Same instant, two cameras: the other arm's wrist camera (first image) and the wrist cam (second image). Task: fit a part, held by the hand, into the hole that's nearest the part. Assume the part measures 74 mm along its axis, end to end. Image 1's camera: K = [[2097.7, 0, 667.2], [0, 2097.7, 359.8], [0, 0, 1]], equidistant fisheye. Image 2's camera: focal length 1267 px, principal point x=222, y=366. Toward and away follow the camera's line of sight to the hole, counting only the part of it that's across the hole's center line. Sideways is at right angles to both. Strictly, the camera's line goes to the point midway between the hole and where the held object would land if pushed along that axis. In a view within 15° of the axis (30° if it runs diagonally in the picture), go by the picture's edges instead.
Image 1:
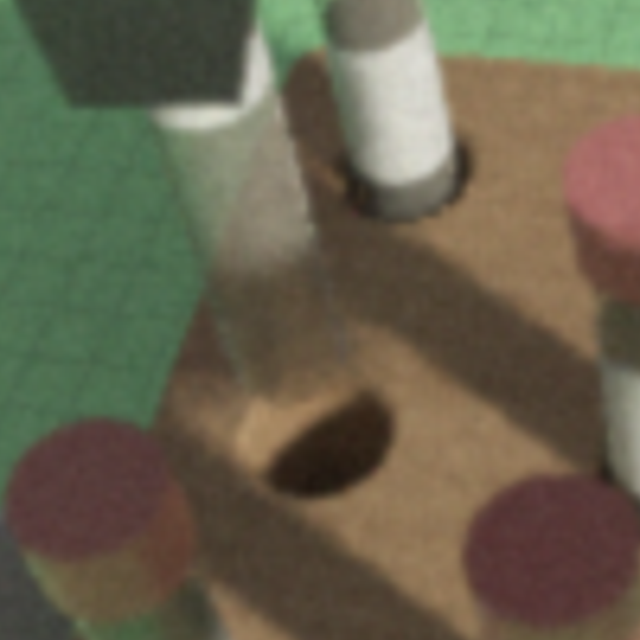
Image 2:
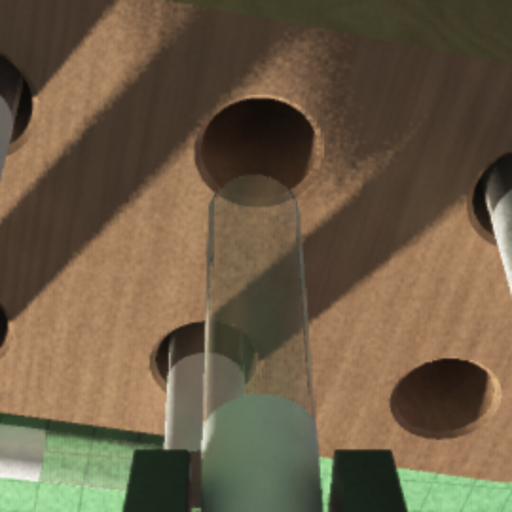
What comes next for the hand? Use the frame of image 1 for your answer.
It's lined up and straight, so push it straight in.
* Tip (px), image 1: x=292, y=363
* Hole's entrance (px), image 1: x=317, y=433
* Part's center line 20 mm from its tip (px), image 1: x=247, y=220
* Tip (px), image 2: x=253, y=210
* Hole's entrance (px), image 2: x=259, y=152
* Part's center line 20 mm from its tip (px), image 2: x=256, y=321
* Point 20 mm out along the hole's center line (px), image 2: x=263, y=250
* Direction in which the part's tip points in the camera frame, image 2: [0.00, -0.66, 0.75]
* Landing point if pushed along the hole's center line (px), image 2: x=251, y=153
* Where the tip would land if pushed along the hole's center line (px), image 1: x=317, y=440
